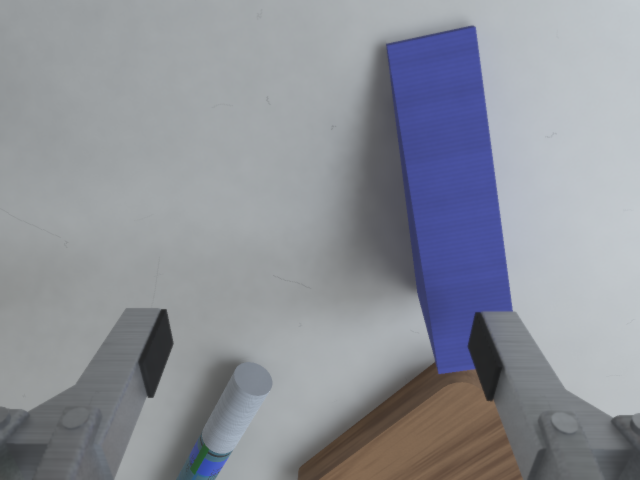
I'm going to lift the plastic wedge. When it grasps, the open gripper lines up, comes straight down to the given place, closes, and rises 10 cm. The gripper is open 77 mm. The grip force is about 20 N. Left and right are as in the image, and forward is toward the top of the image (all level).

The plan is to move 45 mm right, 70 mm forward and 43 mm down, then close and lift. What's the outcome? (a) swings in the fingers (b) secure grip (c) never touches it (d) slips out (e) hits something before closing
c
